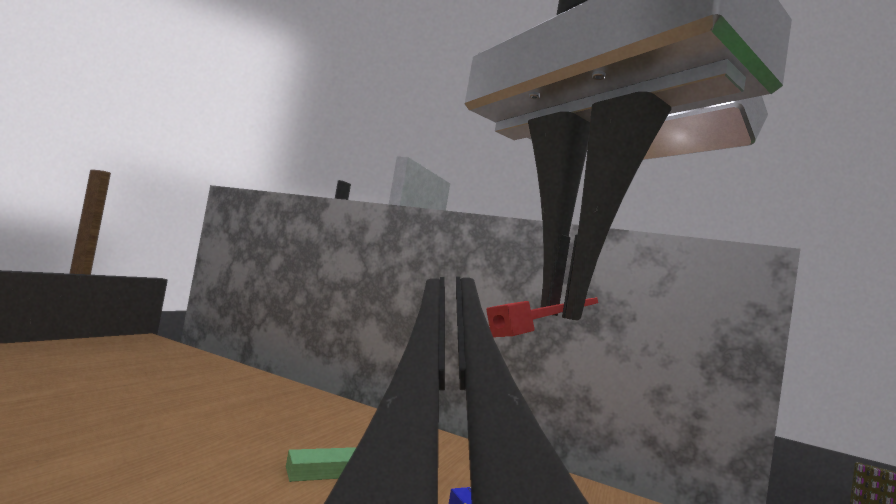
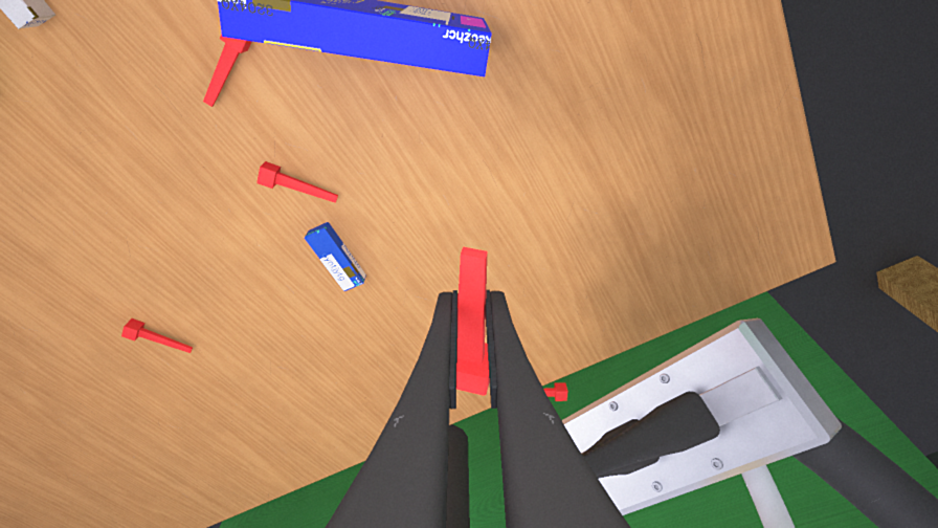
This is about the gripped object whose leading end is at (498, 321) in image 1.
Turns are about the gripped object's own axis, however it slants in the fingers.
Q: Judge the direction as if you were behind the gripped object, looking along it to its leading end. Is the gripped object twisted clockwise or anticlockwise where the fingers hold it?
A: Clockwise
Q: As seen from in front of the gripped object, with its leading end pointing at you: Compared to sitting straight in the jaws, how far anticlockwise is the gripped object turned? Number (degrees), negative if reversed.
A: 15
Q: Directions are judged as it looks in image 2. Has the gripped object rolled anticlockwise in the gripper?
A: No
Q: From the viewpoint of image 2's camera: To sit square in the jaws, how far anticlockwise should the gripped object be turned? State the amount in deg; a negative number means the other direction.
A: 15
